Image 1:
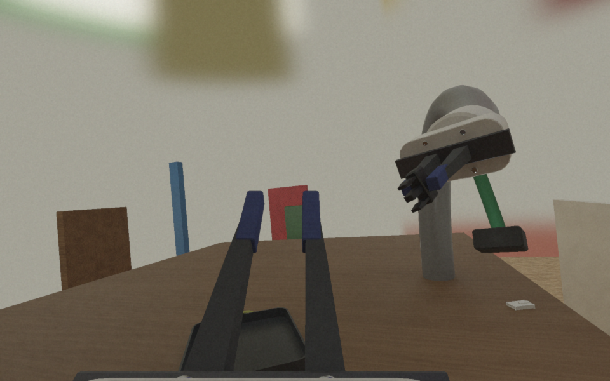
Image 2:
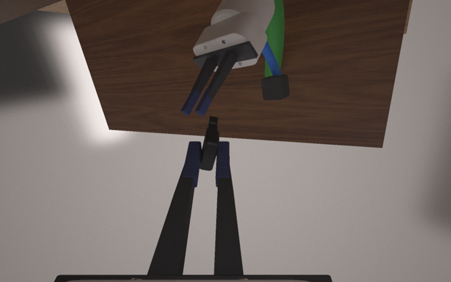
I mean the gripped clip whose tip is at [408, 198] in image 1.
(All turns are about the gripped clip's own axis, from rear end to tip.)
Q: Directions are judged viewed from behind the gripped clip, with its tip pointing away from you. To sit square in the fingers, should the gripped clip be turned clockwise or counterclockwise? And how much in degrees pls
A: counterclockwise, 14°
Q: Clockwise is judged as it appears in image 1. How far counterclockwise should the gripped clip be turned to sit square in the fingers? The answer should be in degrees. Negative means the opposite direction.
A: -14
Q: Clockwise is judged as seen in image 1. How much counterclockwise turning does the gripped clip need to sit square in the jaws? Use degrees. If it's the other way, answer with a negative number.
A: -14
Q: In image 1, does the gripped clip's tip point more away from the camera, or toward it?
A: toward
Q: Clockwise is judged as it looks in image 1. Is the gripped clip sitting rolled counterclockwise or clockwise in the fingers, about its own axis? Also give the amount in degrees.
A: counterclockwise, 14°
